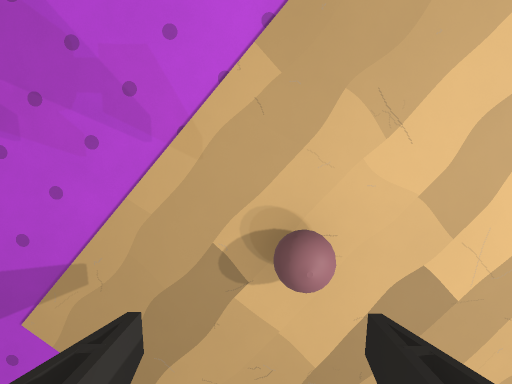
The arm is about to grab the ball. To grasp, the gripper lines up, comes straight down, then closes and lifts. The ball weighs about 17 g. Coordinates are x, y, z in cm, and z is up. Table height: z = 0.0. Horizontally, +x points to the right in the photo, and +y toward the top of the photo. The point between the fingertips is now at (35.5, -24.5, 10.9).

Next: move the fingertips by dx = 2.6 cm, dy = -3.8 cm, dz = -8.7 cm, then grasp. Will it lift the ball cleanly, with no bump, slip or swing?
No.
